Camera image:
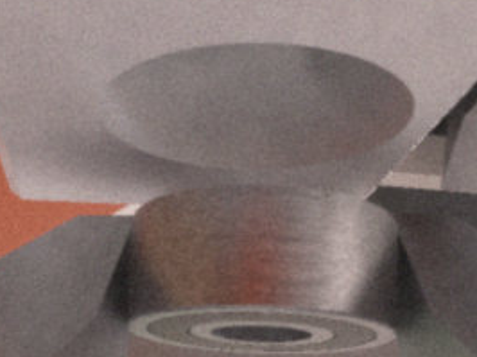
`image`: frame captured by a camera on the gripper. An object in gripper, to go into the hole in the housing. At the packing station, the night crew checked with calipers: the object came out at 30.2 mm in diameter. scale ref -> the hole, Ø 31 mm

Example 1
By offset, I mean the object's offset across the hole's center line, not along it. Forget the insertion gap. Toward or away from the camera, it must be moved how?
Toward the camera
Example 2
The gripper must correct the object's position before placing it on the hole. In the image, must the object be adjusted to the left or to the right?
To the left
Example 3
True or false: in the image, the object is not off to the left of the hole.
True
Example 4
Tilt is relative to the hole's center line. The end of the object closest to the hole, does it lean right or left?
It leans right.
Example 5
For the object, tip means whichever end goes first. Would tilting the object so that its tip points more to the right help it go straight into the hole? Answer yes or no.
no
